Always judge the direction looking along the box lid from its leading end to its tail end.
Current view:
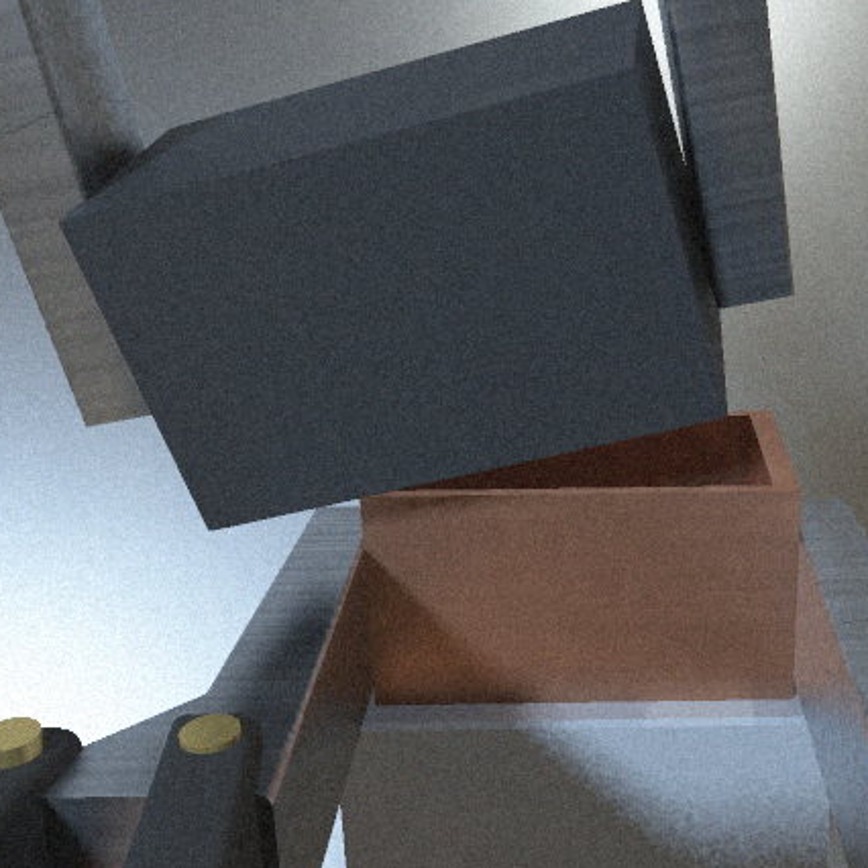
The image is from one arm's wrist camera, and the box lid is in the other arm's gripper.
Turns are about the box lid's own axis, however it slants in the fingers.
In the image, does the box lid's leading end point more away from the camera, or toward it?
Away
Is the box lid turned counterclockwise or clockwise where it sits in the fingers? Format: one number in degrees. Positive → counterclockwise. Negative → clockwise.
+5
